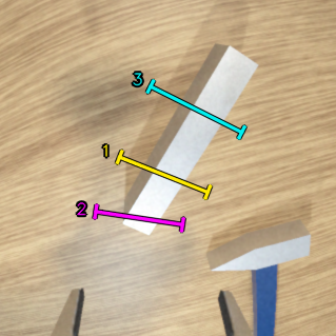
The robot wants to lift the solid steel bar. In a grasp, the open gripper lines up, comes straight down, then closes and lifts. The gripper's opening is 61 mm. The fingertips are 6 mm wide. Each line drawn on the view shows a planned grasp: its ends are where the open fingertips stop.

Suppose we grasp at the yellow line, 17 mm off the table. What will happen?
It's held firmly, and lifts cleanly.
